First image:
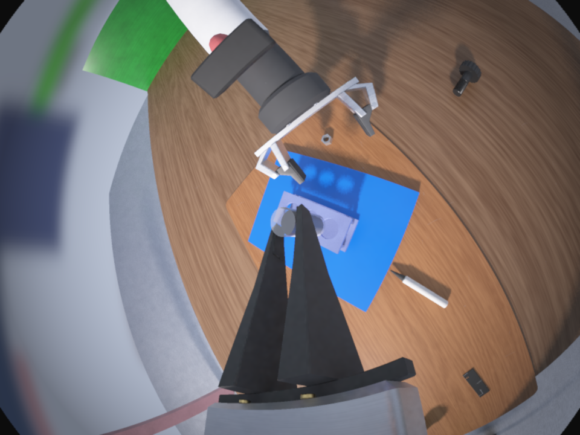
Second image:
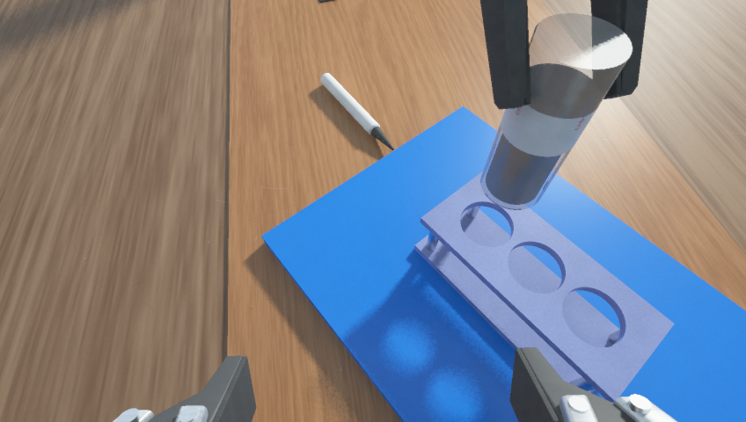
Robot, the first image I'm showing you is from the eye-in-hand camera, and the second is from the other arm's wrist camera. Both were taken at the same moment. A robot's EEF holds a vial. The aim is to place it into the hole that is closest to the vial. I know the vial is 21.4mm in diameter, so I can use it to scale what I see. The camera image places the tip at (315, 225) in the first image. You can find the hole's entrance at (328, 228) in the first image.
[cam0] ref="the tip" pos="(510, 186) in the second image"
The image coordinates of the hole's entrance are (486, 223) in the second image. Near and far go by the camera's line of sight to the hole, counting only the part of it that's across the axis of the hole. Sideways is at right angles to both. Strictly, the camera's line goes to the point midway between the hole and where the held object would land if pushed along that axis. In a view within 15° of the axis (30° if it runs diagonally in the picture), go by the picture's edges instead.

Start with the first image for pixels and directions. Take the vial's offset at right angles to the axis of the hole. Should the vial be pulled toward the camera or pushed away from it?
pulled

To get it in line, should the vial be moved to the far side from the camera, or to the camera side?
To the camera side, 1.4 mm.

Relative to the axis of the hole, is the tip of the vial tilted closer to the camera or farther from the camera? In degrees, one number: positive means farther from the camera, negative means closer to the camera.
1
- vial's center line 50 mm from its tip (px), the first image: (287, 222)
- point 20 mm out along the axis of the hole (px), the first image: (320, 228)
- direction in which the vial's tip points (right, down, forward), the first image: [0.52, 0.07, 0.85]
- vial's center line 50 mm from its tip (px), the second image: (570, 62)
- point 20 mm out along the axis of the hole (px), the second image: (500, 196)
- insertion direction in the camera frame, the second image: [-0.01, 0.54, 0.84]
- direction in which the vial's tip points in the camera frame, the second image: [0.02, 0.54, 0.84]
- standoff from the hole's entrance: 30.1 mm
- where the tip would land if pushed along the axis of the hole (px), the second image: (487, 228)
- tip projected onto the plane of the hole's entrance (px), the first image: (327, 226)

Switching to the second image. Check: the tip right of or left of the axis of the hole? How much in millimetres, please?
right, 1.4 mm

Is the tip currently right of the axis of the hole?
yes
